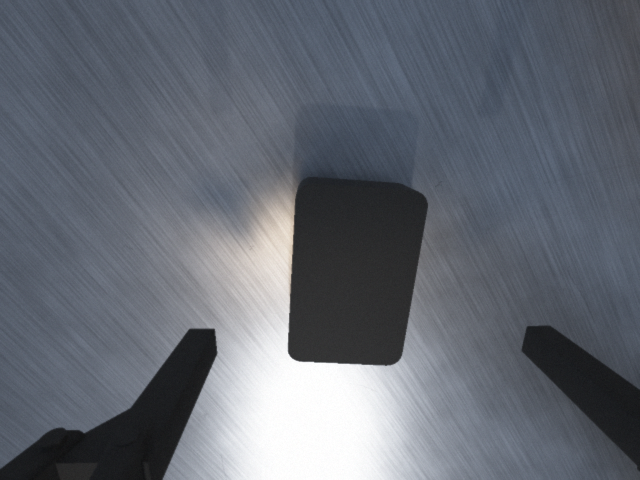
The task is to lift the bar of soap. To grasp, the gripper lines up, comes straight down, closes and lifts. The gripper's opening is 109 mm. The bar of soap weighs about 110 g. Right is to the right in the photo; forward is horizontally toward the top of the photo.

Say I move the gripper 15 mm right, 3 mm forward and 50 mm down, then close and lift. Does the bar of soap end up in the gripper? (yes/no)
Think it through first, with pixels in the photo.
Open fingertips: [274, 275] and [491, 274]
Their height above the table: 16 mm
Way in: clear.
The fingers overlap it by 11 mm from their tips.
Width at the pads: 57 mm
Once gripped, the pads press on it head-on.
Weight: about 110 g
Center of mass: [349, 272], 1 mm horizontally from the middle of where it's gripped
The pads can hold that.
Answer: yes
